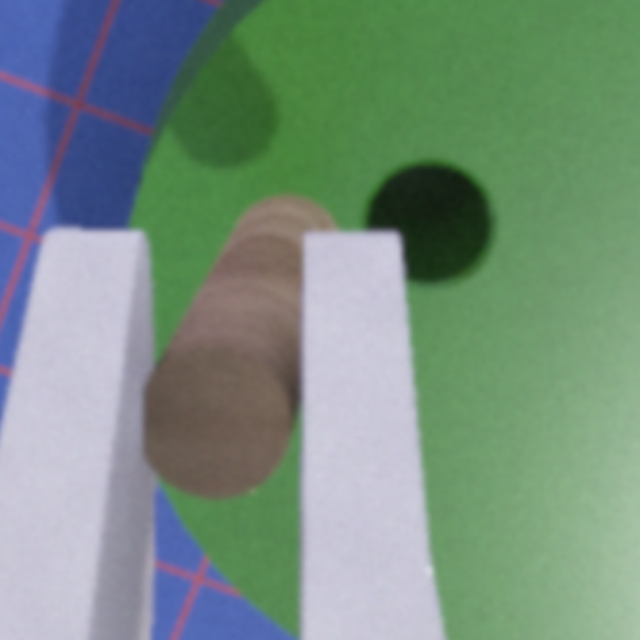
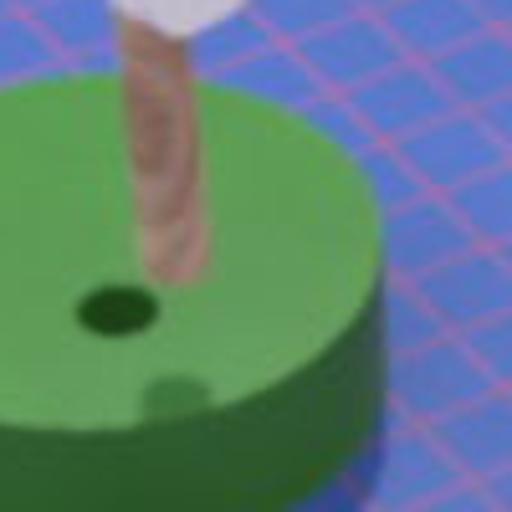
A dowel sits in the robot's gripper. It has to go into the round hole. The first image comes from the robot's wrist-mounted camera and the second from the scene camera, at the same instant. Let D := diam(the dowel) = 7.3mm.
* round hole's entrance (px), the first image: (428, 225)
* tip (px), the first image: (286, 251)
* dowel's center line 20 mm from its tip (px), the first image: (261, 310)
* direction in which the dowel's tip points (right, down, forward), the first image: [0.07, -0.22, 0.97]
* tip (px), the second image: (175, 262)
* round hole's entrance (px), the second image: (117, 308)
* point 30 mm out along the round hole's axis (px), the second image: (99, 76)
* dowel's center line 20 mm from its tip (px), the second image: (160, 121)
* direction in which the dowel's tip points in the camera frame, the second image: [0.01, 0.65, 0.76]
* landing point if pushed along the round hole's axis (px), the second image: (181, 350)
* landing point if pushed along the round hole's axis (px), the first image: (287, 204)

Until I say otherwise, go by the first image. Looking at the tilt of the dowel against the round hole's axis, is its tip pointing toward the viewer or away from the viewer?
away

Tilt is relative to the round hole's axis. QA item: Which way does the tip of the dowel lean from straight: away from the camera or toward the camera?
The tip leans 6.6° away from the camera.

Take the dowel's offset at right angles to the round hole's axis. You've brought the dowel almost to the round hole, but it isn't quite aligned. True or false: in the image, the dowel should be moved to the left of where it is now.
False

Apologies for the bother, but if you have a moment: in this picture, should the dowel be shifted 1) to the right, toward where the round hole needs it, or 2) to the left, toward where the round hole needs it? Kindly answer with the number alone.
1

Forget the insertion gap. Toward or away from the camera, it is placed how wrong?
Too much toward the camera

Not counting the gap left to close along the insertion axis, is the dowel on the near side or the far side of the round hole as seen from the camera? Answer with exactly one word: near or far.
near

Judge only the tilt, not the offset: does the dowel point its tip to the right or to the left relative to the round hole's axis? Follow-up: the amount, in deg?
right, 3.2°

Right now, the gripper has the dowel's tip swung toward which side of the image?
Right
